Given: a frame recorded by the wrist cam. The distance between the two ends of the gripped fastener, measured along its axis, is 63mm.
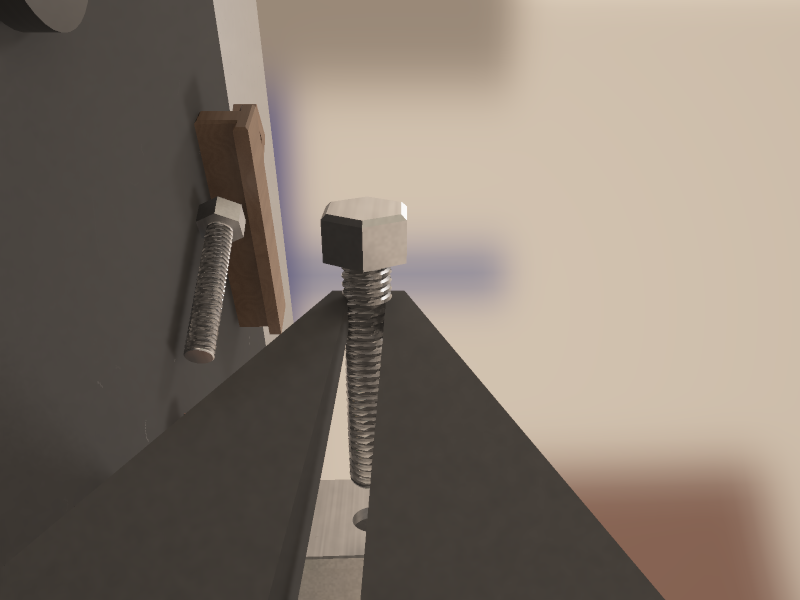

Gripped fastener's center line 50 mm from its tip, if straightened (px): (367, 260)
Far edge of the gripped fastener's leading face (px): (371, 462)
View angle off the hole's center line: 57°
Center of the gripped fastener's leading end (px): (371, 475)
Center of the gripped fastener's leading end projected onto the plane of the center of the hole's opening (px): (372, 520)
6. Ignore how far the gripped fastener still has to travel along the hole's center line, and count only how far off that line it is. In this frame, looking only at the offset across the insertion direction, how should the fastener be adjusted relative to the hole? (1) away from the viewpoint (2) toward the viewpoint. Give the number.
1
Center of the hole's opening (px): (374, 519)
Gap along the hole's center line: 11.7 mm
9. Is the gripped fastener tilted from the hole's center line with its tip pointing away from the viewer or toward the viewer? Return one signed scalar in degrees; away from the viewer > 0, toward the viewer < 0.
11
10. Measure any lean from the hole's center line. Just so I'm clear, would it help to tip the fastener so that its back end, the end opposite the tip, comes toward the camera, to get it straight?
No
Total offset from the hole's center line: 0.9 mm
